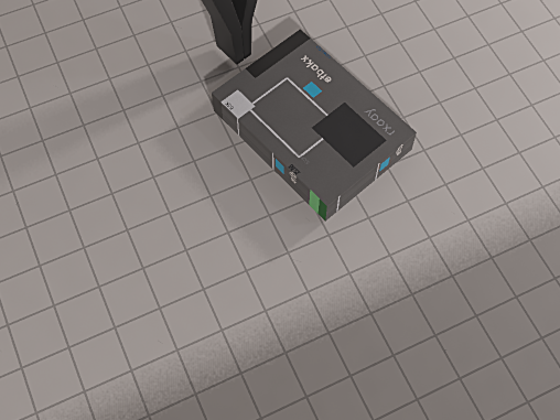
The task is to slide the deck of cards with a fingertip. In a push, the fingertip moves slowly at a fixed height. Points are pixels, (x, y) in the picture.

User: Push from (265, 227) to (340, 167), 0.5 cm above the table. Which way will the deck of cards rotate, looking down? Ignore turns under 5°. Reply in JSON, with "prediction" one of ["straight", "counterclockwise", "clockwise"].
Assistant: {"prediction": "counterclockwise"}
